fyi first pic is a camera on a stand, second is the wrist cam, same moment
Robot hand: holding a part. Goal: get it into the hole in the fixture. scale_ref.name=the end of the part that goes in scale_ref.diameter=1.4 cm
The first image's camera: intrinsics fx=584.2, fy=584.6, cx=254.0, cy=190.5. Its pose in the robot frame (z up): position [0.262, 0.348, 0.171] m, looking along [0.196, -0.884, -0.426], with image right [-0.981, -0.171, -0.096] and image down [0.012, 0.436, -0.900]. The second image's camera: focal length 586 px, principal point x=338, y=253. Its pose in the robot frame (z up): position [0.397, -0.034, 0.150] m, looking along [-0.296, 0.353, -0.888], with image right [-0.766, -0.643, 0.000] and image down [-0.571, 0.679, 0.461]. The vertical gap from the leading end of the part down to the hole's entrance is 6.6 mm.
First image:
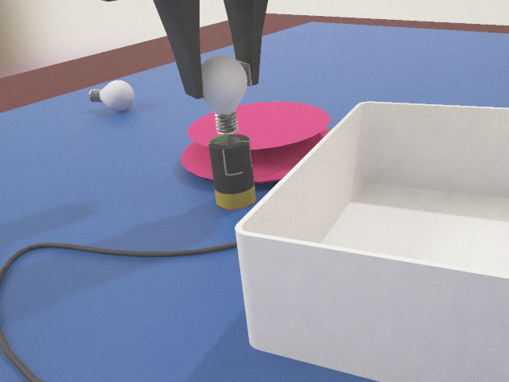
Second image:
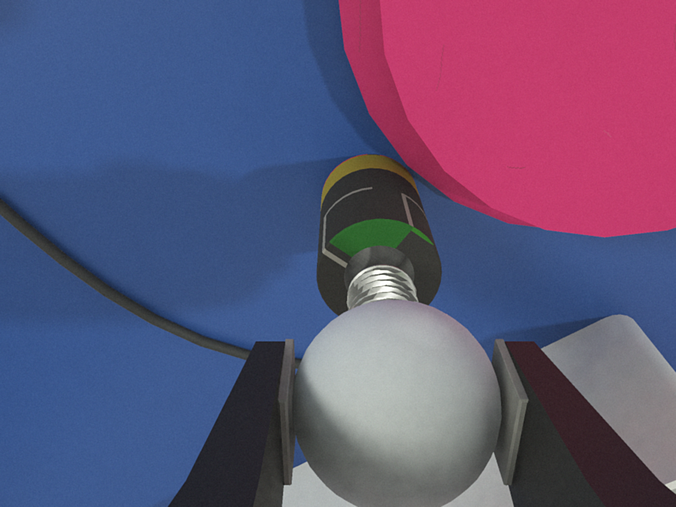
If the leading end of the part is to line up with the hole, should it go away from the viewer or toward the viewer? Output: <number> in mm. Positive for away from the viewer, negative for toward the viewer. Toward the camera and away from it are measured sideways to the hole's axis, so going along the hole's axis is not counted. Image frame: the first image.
0

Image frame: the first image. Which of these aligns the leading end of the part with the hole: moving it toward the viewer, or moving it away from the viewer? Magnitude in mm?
0 mm

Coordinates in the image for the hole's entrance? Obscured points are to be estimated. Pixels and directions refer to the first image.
x=228, y=141

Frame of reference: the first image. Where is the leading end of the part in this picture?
x=227, y=131

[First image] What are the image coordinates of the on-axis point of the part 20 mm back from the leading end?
x=223, y=100

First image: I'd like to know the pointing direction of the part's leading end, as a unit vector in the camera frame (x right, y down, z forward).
[0.10, 0.90, 0.43]

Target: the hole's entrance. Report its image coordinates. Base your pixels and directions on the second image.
x=379, y=277

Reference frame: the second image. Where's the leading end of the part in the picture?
x=381, y=292

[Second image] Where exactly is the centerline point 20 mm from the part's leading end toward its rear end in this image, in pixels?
x=388, y=353

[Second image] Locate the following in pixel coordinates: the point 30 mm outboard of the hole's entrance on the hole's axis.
x=390, y=367

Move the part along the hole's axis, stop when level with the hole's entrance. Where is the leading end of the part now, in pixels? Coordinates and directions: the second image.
x=379, y=276

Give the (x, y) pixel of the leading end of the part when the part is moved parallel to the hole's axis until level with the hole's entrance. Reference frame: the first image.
x=228, y=141
